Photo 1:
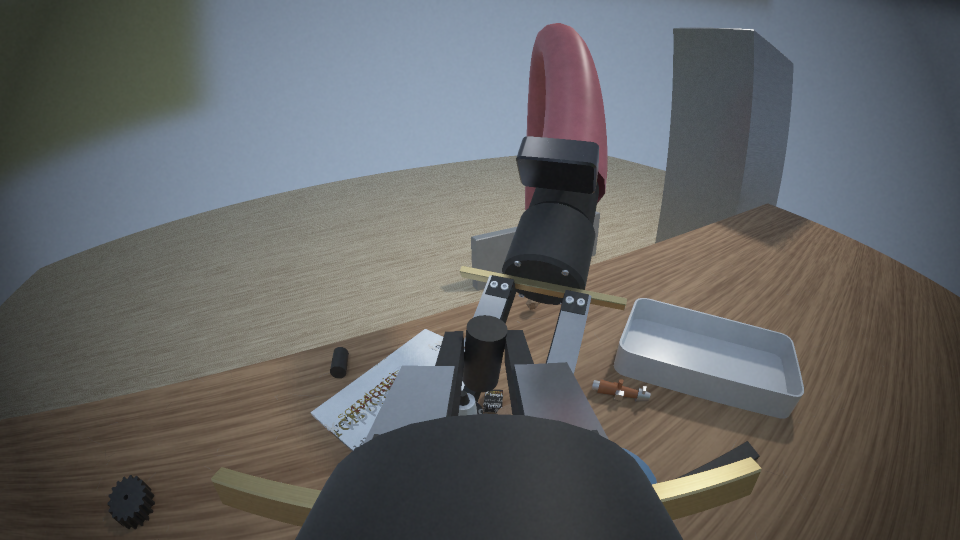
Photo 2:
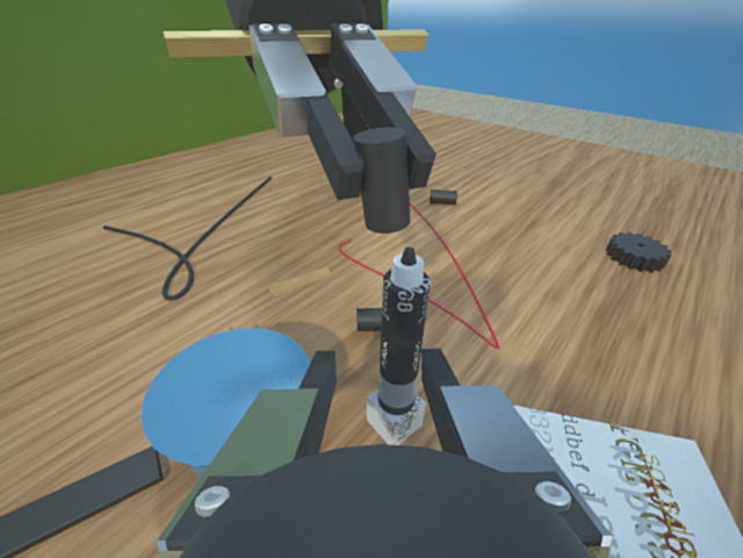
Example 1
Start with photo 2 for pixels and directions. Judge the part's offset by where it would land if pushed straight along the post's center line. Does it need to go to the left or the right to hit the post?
right

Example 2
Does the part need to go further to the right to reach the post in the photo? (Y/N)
Y

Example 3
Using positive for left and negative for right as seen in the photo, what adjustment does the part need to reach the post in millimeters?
-9.3 mm

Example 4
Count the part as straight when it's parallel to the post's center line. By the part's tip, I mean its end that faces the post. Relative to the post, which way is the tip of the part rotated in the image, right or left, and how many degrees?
Right, 7 degrees

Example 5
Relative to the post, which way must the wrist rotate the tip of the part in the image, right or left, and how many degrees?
Left, 7 degrees

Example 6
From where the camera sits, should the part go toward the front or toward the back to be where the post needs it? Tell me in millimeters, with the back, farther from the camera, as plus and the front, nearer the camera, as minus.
+2.1 mm

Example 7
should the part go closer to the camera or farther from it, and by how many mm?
farther from the camera, 2.1 mm

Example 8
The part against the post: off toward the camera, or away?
toward the camera
